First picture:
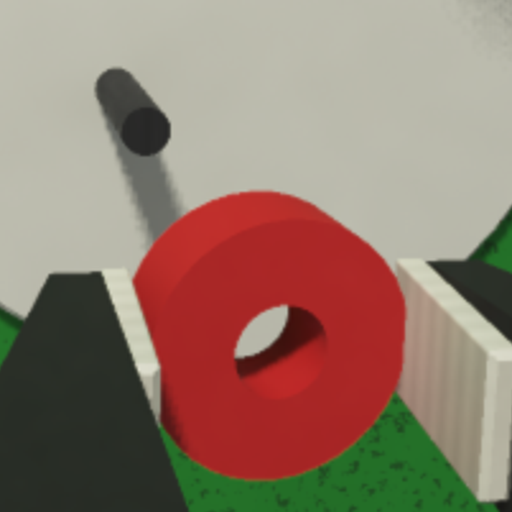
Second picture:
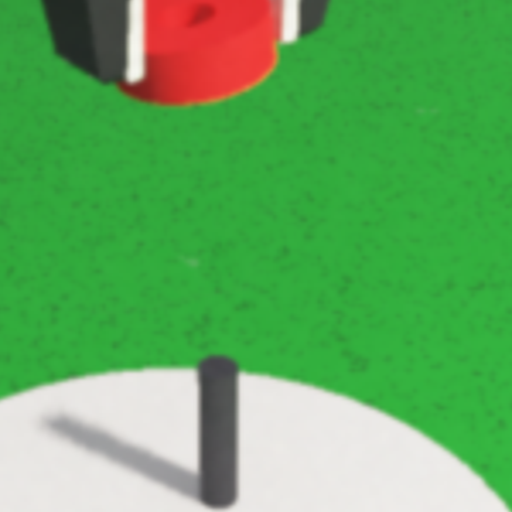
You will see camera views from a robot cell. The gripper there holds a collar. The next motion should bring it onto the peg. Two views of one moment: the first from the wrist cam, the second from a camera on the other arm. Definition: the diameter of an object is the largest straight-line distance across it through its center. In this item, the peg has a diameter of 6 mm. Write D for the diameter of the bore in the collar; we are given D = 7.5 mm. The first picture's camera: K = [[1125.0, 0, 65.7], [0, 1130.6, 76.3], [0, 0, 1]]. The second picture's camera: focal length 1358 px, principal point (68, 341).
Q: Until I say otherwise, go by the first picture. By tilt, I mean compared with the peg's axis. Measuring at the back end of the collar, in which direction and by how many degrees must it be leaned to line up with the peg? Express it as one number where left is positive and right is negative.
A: +7°

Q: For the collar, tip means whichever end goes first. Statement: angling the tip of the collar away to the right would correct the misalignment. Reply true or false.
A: true

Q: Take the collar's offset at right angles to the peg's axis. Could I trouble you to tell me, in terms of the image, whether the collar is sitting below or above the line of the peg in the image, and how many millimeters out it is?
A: Below, 4.1 mm

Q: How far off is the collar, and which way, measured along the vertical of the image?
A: 4.1 mm toward the bottom

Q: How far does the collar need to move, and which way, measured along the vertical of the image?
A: 4.1 mm toward the top
